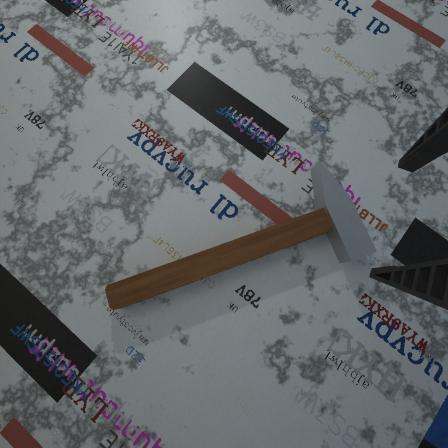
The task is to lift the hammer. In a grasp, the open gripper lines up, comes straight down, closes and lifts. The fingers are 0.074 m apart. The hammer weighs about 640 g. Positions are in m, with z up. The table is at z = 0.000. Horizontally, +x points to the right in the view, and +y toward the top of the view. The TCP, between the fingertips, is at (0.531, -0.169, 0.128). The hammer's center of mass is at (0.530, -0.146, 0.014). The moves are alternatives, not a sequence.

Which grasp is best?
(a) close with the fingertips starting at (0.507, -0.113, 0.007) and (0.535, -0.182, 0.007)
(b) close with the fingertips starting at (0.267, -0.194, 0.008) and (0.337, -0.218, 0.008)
(a)

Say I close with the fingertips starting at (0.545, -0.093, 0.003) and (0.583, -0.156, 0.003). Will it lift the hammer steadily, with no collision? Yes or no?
No

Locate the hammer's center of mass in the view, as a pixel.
(325, 223)

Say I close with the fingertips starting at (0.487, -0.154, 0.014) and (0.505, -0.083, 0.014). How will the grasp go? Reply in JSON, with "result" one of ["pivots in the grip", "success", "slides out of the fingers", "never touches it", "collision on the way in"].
{"result": "collision on the way in"}

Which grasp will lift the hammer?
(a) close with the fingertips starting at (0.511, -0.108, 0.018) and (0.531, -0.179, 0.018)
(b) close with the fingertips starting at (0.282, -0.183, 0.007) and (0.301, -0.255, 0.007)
(a)

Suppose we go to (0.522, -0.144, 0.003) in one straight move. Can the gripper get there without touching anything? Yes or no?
No

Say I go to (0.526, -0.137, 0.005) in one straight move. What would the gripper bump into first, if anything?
The hammer

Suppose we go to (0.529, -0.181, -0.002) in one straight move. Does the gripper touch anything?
Yes
